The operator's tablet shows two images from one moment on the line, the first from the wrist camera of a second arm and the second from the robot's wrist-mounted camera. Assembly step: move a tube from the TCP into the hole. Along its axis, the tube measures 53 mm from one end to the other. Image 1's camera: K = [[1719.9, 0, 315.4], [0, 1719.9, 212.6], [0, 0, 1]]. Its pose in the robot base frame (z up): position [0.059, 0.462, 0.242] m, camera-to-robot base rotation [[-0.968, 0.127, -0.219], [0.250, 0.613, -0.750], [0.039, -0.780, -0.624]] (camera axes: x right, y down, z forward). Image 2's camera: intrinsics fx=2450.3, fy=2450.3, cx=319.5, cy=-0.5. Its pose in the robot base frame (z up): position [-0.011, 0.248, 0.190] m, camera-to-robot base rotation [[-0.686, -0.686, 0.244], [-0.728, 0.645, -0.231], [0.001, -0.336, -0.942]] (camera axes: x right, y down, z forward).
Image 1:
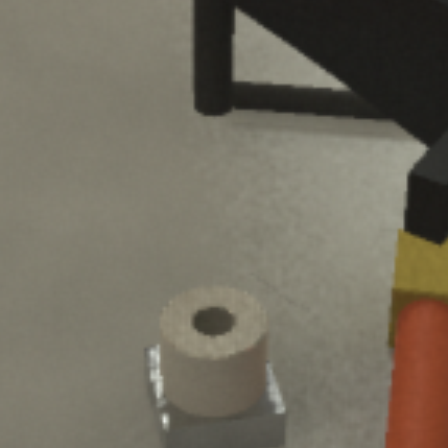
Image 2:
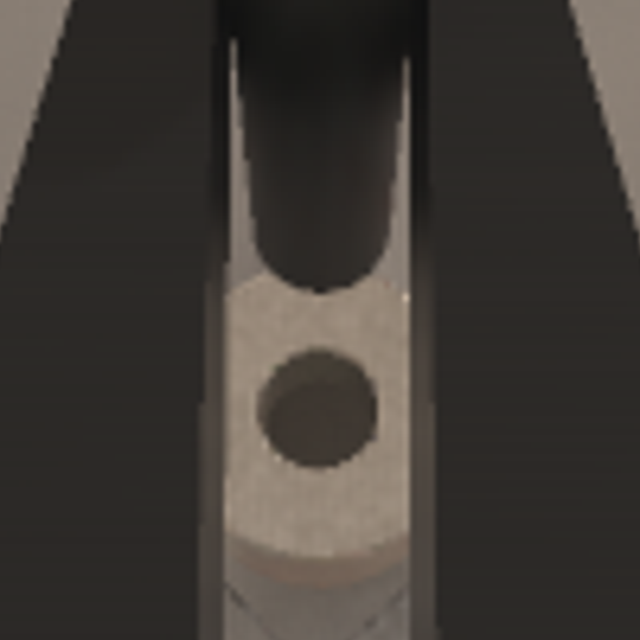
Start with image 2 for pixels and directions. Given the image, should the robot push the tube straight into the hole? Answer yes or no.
Yes. It's lined up and straight, so push it straight in.
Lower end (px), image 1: (213, 105)
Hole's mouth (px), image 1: (213, 320)
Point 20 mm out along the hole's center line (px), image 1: (214, 237)
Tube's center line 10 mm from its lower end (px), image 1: (213, 55)
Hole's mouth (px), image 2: (318, 409)
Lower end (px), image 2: (321, 225)
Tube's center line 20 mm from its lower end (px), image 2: (321, 104)
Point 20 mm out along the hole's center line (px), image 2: (318, 349)
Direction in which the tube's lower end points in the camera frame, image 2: [0.00, 0.34, 0.94]
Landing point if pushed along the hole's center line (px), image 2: (320, 405)
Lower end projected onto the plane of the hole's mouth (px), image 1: (213, 319)
